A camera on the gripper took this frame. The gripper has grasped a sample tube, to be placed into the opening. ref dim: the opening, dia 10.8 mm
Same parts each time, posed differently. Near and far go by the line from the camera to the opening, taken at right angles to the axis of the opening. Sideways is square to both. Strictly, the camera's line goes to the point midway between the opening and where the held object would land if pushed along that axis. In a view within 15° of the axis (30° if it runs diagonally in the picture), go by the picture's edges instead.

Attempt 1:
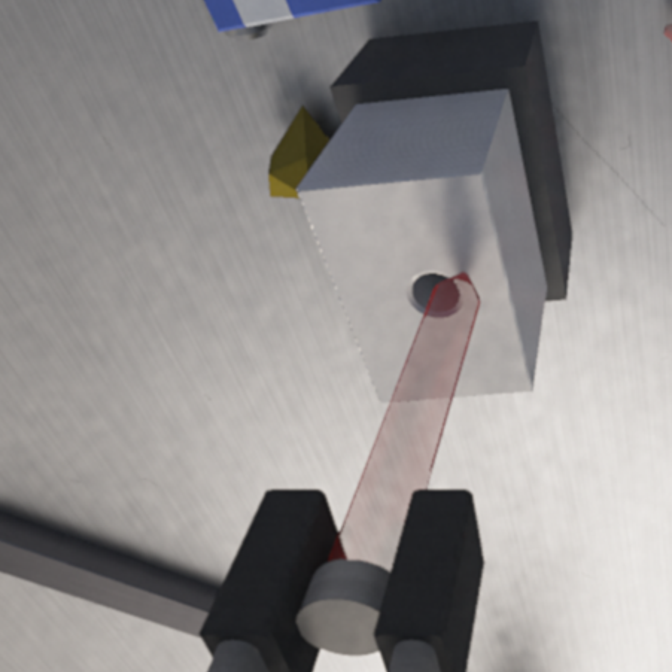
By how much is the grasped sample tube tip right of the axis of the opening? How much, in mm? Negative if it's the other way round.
+4.7
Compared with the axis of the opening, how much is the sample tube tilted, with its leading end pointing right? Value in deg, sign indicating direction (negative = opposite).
+1.4
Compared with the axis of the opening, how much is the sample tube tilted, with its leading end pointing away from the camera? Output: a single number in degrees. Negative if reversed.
+1.7
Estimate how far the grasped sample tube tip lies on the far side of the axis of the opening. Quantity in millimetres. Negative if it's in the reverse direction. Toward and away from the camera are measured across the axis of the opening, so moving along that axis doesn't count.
-7.2
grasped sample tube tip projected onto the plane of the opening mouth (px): (463, 276)

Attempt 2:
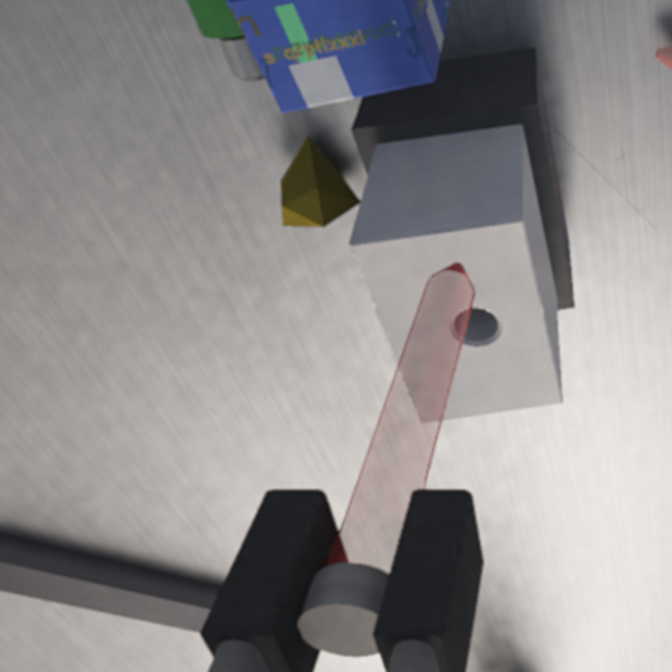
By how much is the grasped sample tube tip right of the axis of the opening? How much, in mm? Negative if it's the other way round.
-5.2
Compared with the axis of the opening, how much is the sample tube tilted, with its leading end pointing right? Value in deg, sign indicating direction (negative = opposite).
+6.3
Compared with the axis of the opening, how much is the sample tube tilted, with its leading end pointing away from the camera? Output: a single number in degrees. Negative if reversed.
+2.7
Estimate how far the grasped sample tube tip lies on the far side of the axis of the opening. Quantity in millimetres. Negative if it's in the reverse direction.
-22.6
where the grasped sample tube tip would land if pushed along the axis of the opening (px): (459, 249)

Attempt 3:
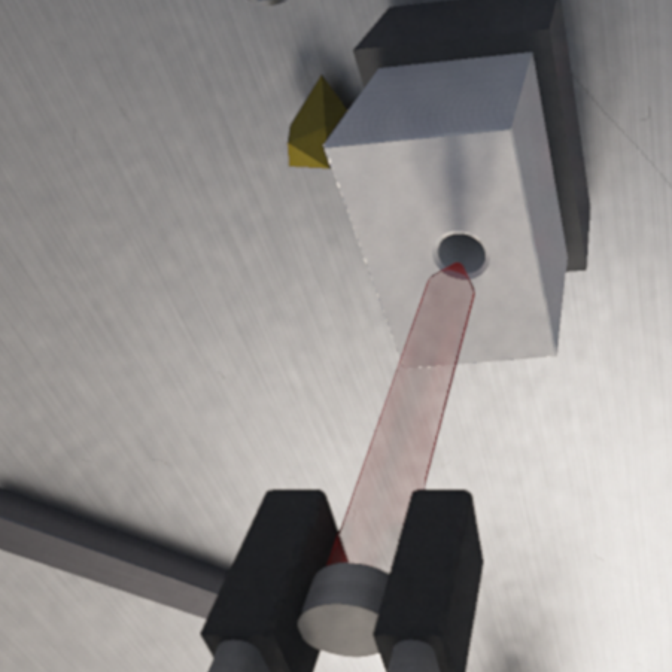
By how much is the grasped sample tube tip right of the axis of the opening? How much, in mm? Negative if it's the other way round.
0.0
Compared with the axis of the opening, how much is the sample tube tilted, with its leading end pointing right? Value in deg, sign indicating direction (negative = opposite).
0.0
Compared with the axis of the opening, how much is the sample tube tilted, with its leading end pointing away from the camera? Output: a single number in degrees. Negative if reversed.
0.0
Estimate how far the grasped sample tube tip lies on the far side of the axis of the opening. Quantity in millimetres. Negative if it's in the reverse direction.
0.0
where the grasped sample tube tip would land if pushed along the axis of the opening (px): (461, 256)

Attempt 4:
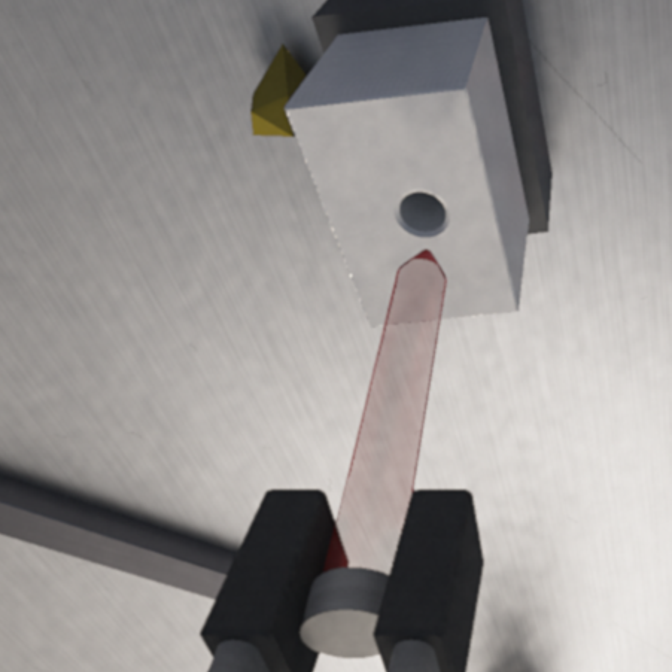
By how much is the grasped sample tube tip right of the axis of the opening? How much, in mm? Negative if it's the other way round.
+3.4
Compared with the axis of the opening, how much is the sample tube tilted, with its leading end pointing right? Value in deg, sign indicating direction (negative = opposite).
-2.7
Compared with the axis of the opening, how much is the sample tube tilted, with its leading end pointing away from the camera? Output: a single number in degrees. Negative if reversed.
-0.6
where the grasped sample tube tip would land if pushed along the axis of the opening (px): (438, 214)

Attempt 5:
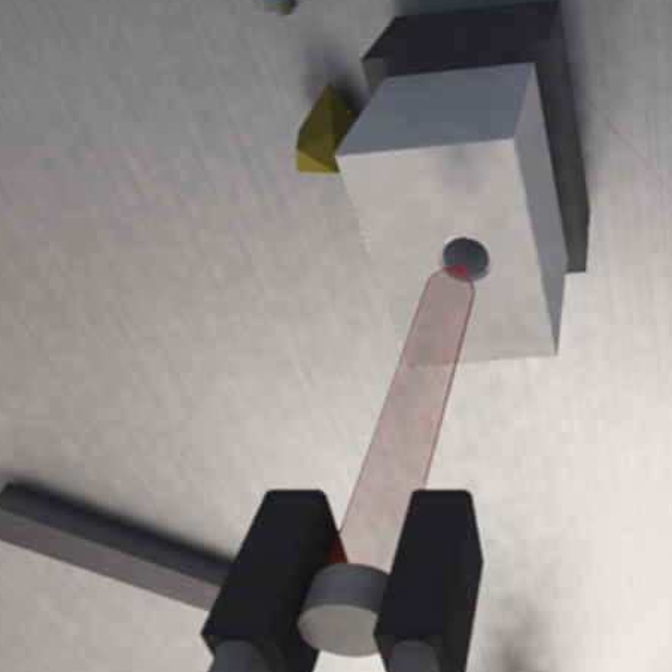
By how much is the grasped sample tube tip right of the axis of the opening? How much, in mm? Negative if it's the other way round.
-1.2
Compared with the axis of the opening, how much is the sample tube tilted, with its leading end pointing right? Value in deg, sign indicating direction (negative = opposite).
0.0
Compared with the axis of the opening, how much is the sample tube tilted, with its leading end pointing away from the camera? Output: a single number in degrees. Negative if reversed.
0.0
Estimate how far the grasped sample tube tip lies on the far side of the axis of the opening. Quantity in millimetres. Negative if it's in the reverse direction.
-4.4
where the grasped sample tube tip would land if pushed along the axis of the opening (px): (465, 242)

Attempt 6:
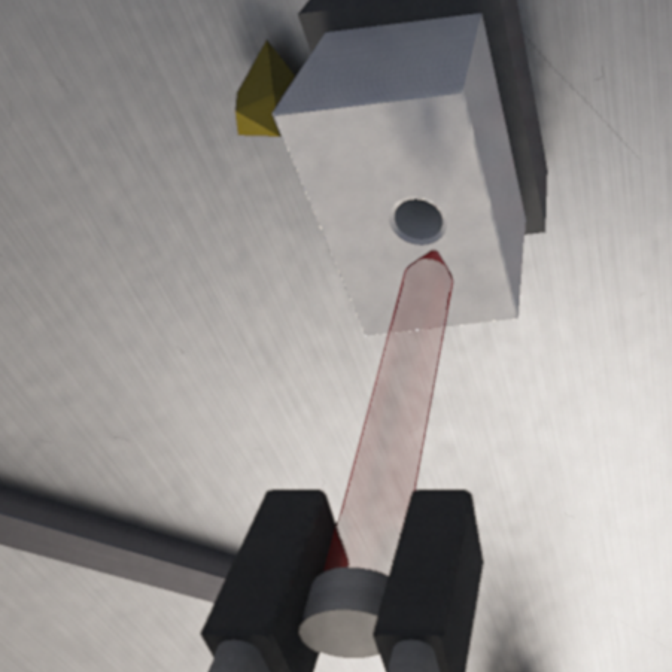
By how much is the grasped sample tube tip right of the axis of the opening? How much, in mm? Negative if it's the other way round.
+4.9
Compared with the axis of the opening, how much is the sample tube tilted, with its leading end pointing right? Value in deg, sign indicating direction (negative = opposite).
0.0
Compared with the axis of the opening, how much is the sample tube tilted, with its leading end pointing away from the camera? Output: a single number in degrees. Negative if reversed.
0.0
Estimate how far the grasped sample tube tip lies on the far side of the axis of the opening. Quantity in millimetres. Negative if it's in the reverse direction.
+0.4
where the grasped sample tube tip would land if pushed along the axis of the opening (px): (439, 228)

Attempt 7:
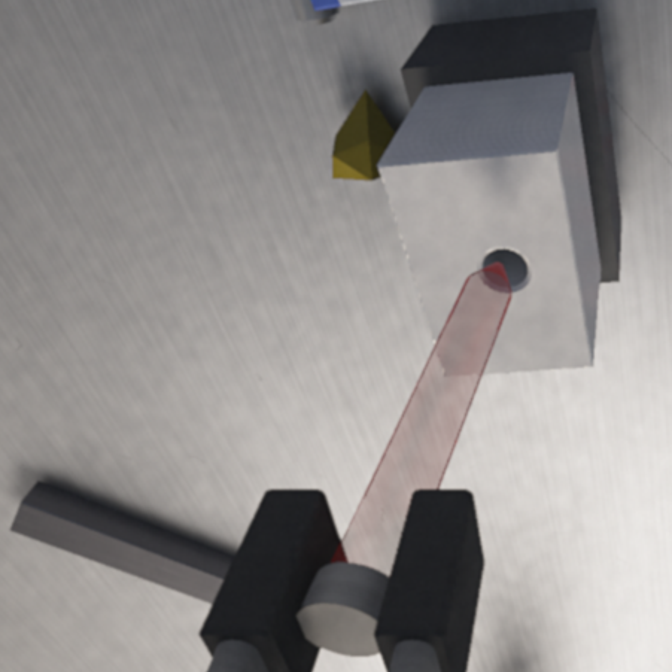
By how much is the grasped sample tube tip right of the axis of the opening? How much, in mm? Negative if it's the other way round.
-1.6
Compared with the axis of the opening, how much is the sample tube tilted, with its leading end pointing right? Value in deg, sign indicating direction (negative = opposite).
+4.8
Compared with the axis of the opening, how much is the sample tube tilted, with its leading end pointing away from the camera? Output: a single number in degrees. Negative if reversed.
-1.6
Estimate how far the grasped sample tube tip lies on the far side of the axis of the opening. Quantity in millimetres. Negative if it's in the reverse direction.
-6.4
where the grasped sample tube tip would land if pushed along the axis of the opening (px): (503, 246)

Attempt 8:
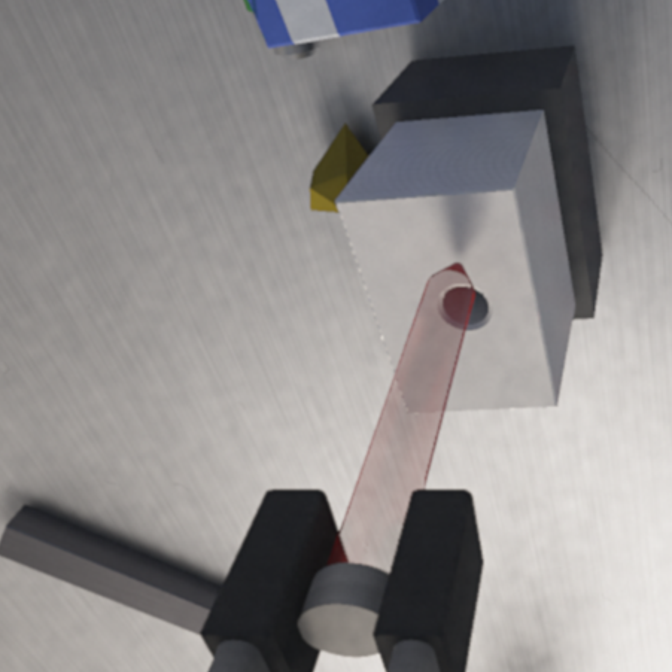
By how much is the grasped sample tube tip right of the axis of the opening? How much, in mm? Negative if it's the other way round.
-4.7
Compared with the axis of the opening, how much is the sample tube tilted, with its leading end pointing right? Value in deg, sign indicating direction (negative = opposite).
-3.4
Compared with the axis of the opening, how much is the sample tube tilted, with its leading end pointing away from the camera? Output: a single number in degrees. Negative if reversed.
-0.7
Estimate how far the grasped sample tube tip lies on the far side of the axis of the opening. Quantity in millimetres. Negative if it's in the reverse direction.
-11.0
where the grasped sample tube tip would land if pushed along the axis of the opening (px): (459, 262)
